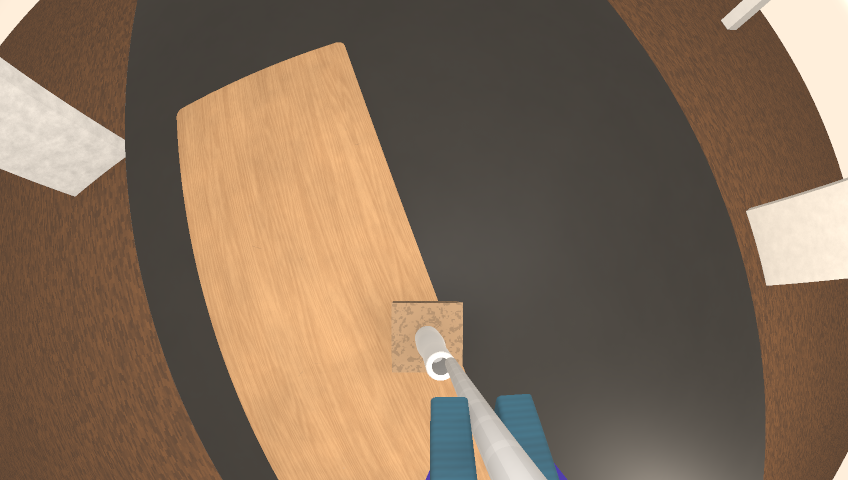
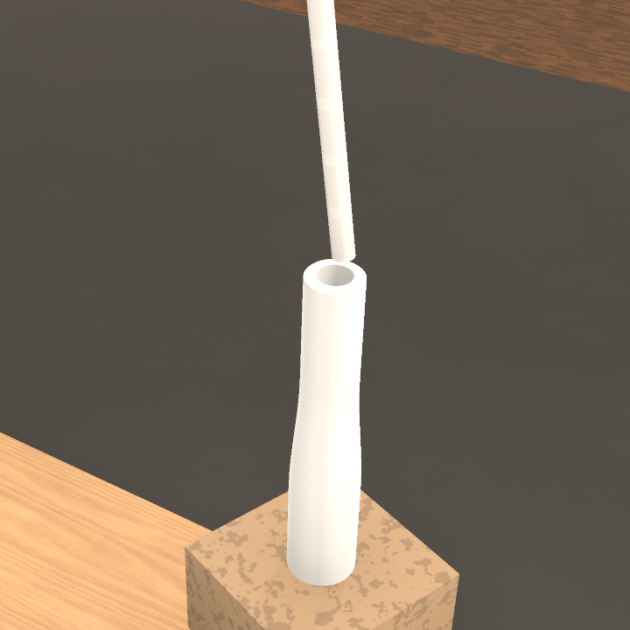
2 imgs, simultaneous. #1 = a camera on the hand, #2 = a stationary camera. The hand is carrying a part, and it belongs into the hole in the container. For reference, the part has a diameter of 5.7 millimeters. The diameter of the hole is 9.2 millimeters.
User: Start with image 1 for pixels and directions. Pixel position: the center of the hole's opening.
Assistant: (441, 366)

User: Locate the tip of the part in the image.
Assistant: (450, 362)

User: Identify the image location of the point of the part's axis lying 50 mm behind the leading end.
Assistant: (459, 379)

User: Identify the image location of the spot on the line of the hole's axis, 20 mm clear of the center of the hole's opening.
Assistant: (446, 376)

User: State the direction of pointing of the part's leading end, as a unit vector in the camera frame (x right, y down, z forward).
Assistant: [0.01, 0.25, 0.97]

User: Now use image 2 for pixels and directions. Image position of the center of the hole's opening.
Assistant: (335, 275)

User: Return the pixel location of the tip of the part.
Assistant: (343, 256)

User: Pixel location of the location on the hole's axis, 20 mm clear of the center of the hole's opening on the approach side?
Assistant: (338, 202)

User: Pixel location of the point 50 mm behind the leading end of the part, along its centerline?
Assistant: (325, 59)

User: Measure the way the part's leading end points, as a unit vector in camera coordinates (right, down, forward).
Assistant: [0.09, 0.83, 0.55]

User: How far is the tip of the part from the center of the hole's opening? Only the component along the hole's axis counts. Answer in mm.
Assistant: 3 mm

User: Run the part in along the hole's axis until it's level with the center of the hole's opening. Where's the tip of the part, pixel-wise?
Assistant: (343, 265)

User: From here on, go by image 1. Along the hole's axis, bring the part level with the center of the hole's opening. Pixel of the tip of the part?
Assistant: (450, 361)

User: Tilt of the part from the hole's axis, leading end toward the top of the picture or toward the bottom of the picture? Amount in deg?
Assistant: down, 6°

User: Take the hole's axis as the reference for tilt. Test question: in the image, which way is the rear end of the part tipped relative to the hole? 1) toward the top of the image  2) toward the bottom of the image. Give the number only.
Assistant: 1

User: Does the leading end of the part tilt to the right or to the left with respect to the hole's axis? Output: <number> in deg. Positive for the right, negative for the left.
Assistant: 4

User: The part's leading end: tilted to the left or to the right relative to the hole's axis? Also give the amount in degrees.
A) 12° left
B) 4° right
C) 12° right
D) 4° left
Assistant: B

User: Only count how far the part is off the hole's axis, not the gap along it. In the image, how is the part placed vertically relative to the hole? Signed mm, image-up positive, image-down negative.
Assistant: +2 mm

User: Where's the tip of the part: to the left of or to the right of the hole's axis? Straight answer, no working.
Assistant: right

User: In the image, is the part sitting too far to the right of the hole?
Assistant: Yes

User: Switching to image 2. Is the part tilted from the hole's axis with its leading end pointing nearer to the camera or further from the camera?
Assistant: nearer

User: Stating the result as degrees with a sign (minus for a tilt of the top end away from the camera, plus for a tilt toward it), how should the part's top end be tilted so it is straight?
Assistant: +2°
